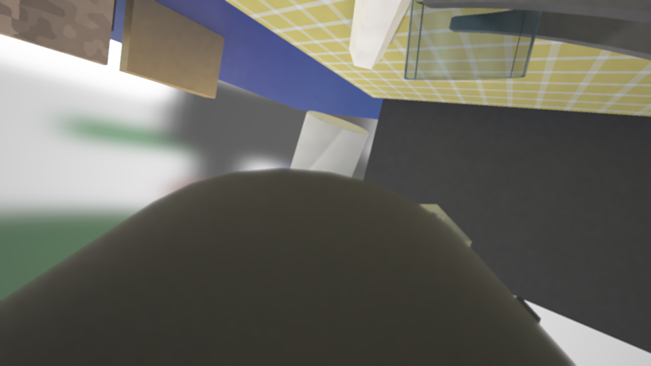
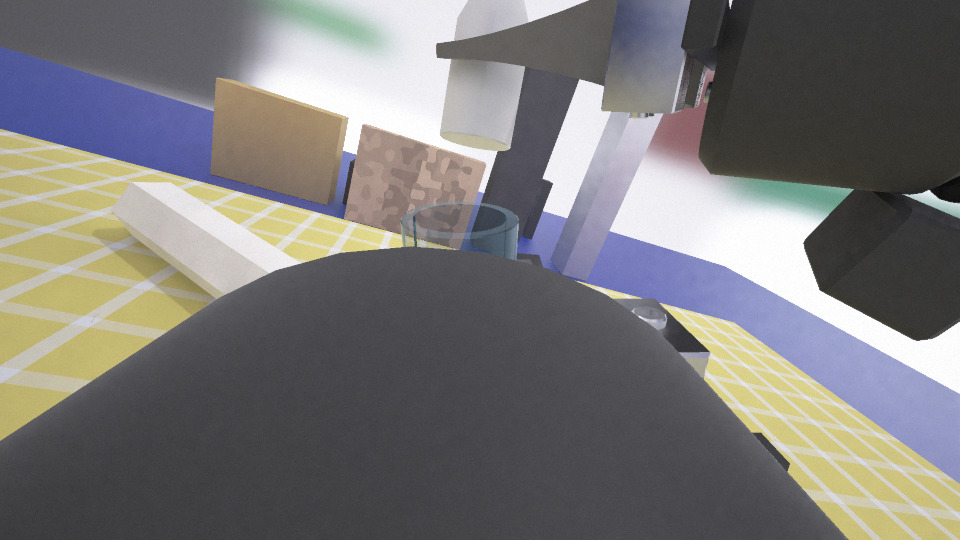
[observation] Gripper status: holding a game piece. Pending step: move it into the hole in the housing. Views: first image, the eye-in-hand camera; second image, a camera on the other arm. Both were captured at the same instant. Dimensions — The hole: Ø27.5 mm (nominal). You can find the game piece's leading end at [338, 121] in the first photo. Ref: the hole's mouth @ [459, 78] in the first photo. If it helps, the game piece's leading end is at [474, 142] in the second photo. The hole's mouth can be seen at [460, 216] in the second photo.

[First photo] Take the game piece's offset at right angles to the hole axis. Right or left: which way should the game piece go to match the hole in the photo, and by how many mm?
Right, 41.4 mm
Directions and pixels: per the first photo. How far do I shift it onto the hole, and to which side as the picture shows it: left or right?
41.4 mm to the right
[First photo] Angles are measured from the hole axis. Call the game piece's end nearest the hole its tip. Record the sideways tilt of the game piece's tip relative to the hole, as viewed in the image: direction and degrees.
Right, 18°
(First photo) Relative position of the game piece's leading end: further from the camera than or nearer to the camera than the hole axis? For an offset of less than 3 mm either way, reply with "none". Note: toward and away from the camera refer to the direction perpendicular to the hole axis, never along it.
further
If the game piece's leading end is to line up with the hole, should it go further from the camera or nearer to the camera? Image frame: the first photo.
nearer
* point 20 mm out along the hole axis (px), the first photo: [448, 140]
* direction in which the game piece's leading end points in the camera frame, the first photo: [0.32, -0.88, -0.34]
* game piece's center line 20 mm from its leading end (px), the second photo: [484, 87]
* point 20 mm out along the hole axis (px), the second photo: [459, 146]
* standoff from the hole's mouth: 15.8 mm
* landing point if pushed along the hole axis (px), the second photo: [474, 184]
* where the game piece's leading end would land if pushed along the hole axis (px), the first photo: [339, 80]
